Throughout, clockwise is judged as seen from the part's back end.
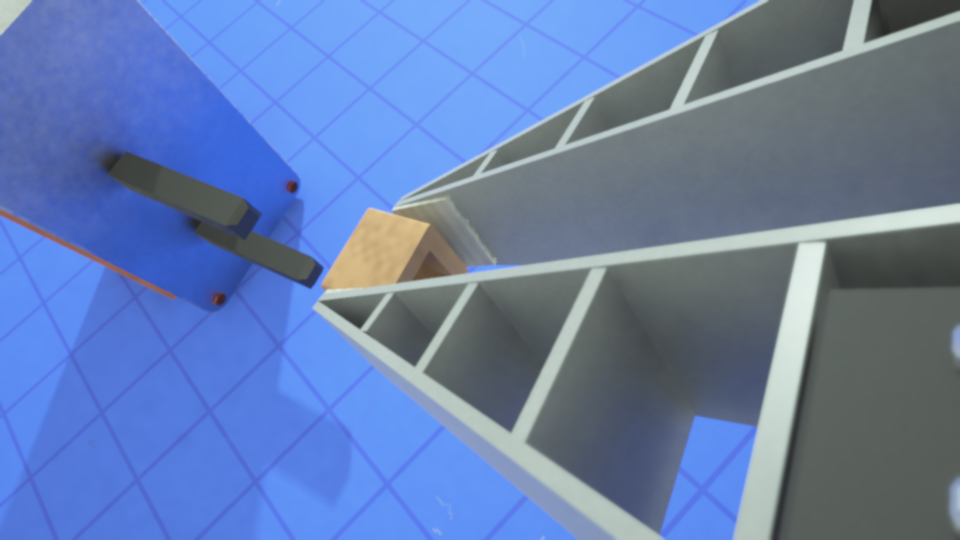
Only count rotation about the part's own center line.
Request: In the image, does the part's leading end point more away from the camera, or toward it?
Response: away

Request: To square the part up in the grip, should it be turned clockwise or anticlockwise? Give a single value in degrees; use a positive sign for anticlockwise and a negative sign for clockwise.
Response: -15
